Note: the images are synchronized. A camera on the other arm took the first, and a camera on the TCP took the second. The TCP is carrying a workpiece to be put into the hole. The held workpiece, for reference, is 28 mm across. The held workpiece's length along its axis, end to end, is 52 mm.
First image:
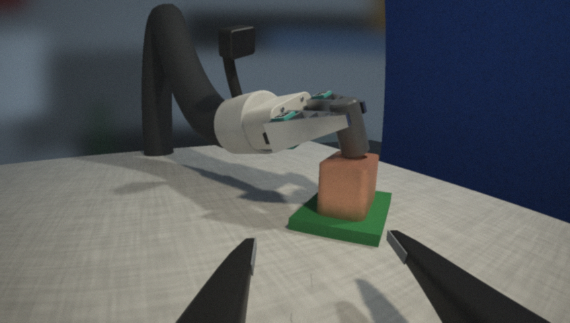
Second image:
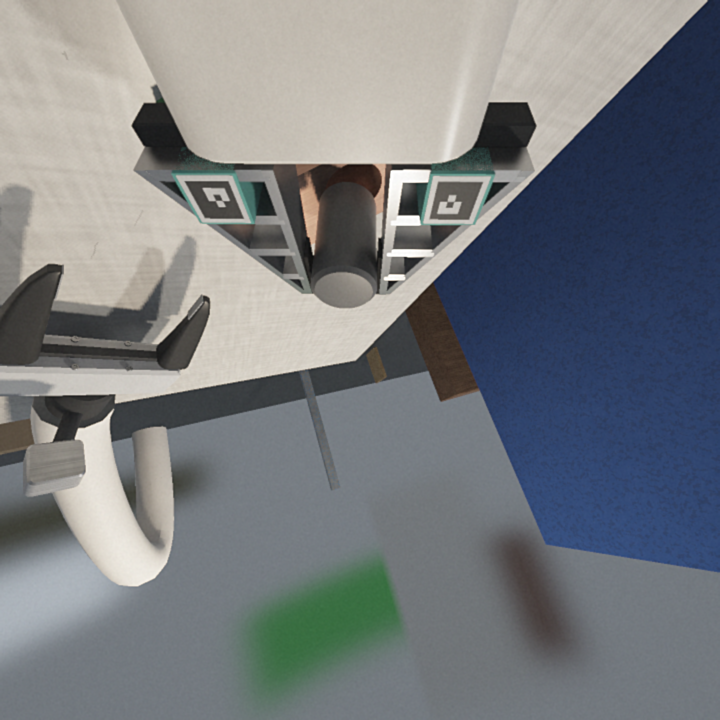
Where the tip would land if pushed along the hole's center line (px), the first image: (355, 157)
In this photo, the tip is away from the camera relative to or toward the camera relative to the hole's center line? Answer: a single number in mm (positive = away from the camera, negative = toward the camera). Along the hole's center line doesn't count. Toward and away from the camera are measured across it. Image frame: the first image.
-6.2
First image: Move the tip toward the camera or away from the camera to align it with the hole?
Away
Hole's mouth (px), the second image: (353, 188)
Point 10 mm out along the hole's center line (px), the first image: (353, 145)
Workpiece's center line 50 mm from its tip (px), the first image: (343, 102)
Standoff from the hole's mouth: 4.7 mm
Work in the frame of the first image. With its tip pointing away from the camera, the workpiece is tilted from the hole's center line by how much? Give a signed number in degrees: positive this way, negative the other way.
13
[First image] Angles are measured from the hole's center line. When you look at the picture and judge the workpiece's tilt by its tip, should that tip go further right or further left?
The tip should go further left.
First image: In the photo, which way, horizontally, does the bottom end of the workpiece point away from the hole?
Right
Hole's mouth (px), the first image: (353, 155)
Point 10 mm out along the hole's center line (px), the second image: (359, 205)
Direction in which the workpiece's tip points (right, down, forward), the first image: [0.30, 0.89, 0.35]
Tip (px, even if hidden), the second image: (347, 206)
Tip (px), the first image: (355, 152)
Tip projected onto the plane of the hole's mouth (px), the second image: (345, 198)
